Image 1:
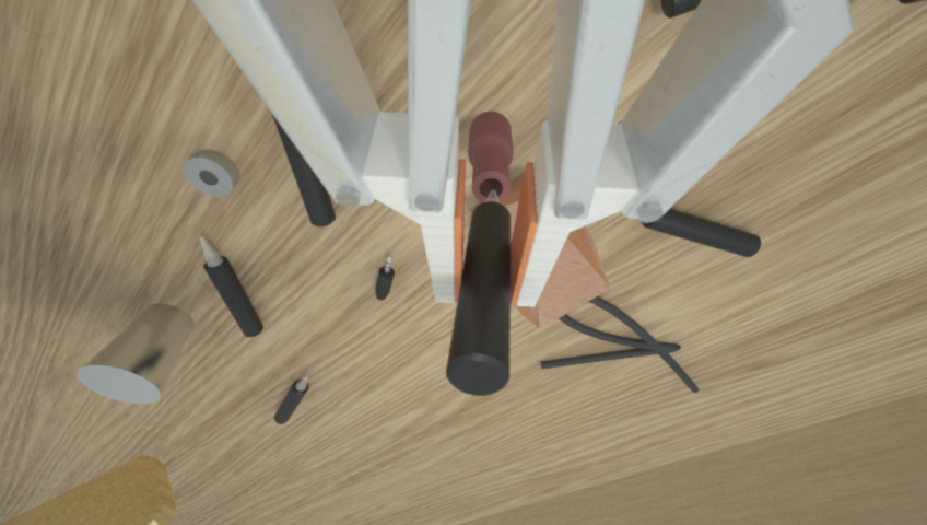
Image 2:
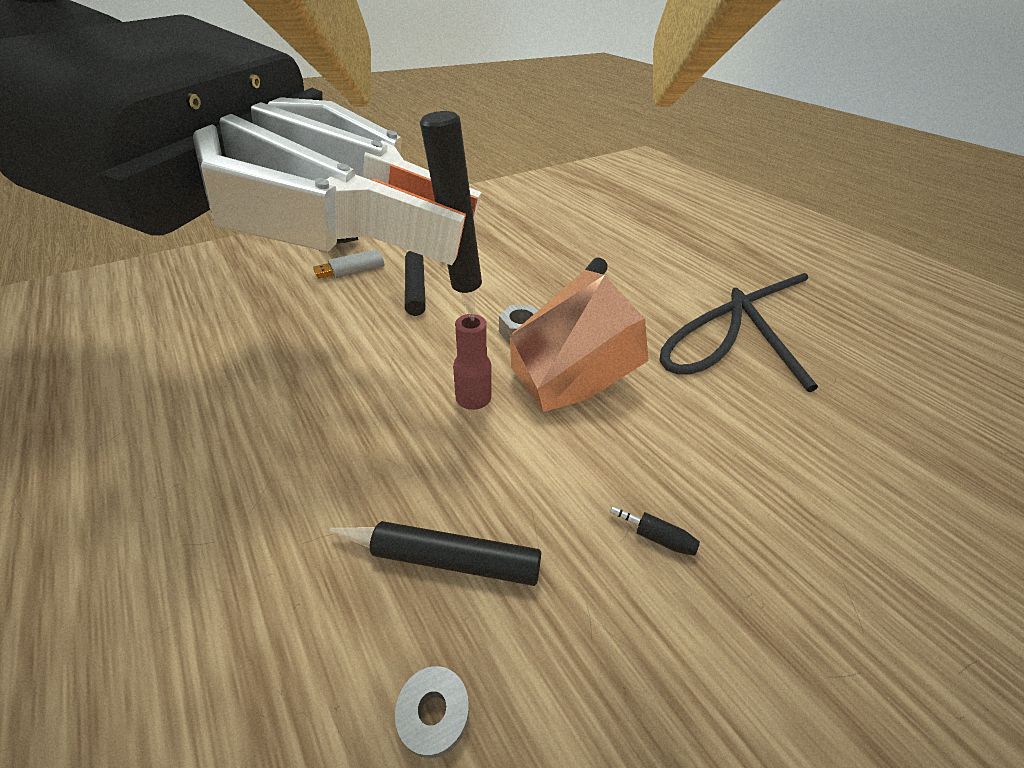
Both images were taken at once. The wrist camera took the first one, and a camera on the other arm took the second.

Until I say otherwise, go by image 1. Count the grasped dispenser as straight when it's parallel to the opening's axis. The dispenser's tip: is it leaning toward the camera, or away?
away
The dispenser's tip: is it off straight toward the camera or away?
Away, by 5.5°.
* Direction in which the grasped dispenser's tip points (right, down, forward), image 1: [0.08, -0.60, 0.80]
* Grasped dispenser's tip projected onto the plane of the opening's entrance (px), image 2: (472, 321)
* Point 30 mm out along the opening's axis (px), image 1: (492, 235)
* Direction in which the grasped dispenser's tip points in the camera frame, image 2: [0.06, 0.68, 0.73]
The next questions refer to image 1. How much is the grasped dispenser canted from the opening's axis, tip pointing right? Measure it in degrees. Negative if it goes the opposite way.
2.9
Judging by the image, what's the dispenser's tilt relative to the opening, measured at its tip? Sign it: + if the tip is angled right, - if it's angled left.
2.9°
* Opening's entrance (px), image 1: (491, 188)
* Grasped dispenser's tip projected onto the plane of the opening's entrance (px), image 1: (493, 190)
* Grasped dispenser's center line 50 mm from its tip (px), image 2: (456, 223)
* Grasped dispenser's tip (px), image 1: (493, 191)
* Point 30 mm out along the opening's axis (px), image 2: (469, 268)
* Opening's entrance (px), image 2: (470, 322)
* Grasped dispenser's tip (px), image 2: (472, 319)
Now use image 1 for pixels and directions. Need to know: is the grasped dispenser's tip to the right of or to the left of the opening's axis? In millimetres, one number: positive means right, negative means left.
0.8
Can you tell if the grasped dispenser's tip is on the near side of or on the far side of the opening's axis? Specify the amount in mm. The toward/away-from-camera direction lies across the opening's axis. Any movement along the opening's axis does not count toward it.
Far side, 0.7 mm
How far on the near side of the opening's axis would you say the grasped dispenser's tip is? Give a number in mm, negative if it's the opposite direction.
-0.7
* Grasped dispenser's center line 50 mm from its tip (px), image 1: (486, 269)
